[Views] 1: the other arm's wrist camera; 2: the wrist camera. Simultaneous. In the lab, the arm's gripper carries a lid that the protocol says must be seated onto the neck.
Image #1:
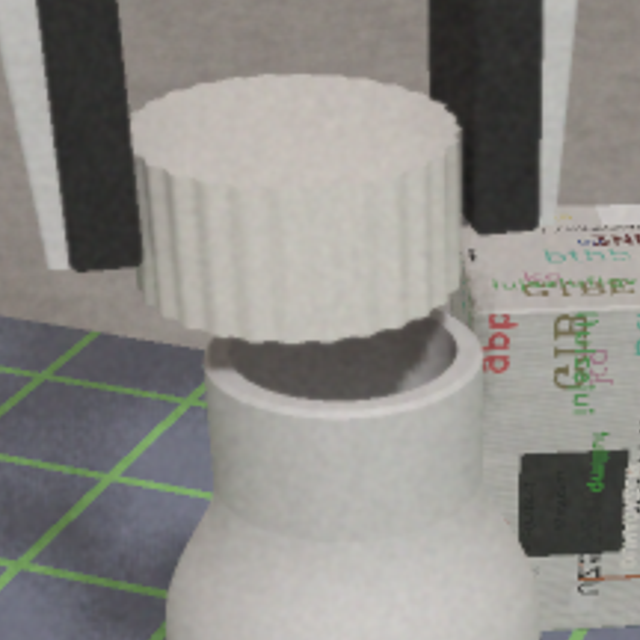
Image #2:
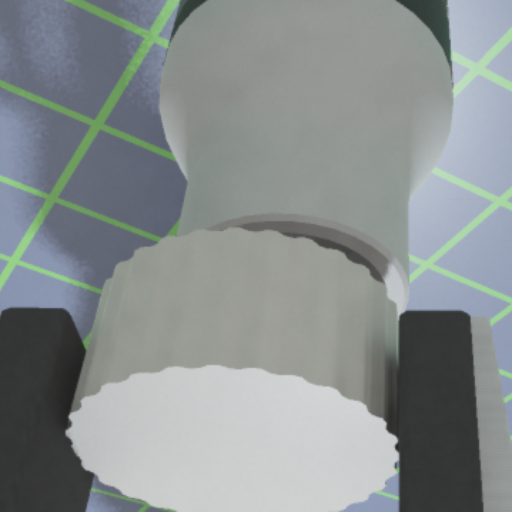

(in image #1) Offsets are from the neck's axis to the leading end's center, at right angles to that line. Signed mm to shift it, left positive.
-4.1 mm

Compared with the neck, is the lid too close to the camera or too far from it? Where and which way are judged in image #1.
Too far

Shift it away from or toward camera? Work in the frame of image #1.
Toward

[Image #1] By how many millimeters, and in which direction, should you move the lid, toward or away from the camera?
3.8 mm toward the camera
